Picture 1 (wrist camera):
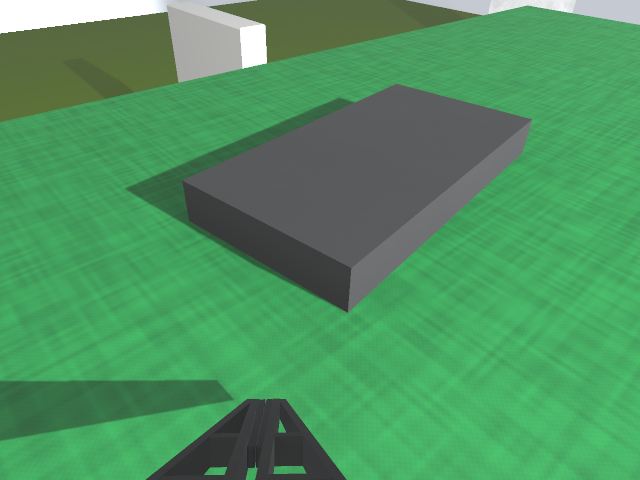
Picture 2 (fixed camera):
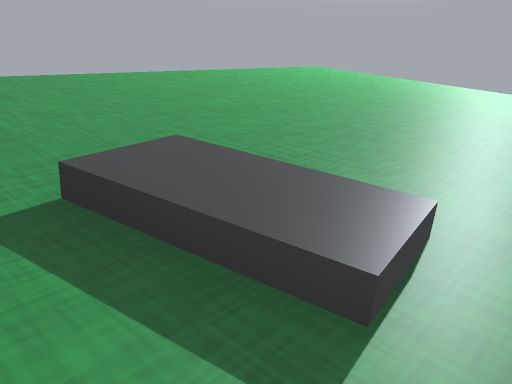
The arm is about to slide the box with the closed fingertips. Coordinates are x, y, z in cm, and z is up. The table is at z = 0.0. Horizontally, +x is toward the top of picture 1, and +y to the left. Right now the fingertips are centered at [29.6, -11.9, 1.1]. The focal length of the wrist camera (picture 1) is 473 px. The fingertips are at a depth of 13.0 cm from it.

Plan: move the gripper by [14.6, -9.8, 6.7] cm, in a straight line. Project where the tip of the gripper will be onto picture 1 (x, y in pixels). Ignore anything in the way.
[511, 30]

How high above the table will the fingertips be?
7.8 cm

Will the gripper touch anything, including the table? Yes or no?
No

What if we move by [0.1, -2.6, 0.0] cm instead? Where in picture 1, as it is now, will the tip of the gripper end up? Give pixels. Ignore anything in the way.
[359, 404]

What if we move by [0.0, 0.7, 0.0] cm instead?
[239, 405]
